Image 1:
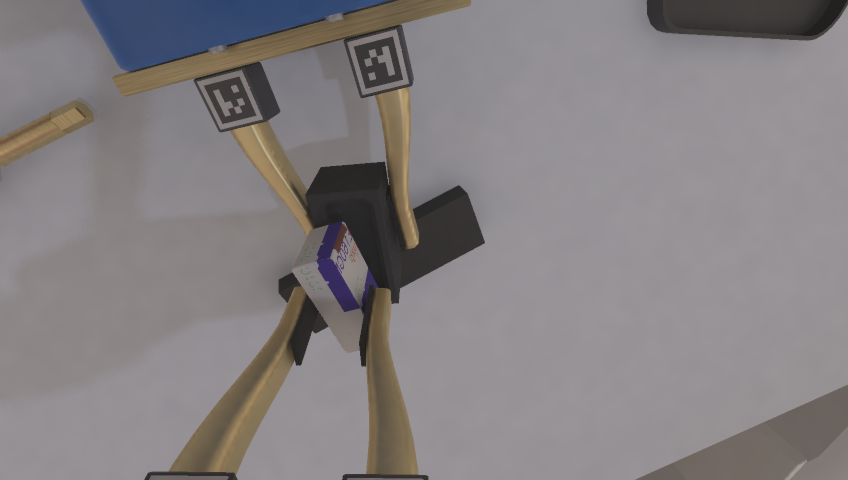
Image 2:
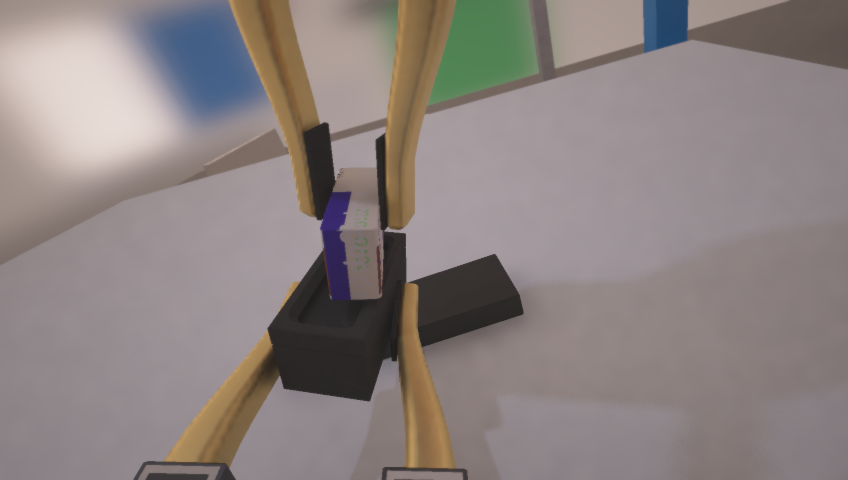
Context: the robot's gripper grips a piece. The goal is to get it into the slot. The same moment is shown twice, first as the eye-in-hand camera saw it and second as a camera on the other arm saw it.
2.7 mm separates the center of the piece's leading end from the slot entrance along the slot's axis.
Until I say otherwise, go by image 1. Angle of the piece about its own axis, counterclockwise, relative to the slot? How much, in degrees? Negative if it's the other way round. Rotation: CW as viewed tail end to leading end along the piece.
12.8

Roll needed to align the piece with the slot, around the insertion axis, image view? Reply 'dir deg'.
cw 12.8

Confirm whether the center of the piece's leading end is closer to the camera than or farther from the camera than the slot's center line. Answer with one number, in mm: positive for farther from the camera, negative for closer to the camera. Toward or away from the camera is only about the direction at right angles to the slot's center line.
5.0

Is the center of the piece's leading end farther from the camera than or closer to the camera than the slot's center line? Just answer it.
farther

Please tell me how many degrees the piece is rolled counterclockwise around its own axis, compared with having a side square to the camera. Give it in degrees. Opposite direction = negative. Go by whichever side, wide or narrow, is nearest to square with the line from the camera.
35.3

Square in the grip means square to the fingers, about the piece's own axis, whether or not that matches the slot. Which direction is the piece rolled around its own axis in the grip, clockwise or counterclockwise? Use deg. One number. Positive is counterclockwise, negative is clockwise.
19.5

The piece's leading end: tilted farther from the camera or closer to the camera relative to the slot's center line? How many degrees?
0.0°

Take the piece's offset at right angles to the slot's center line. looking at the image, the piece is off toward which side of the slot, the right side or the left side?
the left side

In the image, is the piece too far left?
Yes
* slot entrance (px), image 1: (356, 255)
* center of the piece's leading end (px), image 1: (350, 269)
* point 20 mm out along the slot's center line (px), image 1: (347, 291)
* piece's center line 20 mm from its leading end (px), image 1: (340, 308)
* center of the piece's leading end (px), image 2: (361, 257)
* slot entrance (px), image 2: (348, 271)
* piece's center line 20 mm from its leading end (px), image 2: (355, 197)
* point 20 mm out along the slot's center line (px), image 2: (342, 212)
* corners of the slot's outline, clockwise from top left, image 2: (346, 234), (389, 238), (351, 323), (293, 316)
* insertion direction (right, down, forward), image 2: [-0.01, 0.85, 0.52]
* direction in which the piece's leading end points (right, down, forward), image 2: [-0.01, 0.85, 0.52]
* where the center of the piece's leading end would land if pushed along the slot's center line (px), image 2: (361, 264)
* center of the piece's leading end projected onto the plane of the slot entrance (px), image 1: (351, 264)
